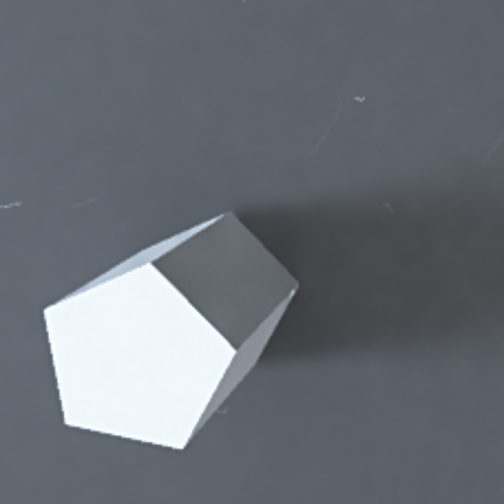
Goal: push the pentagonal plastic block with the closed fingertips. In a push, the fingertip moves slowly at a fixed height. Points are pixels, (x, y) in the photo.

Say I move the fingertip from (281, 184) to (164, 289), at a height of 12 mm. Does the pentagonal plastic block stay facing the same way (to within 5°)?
No.
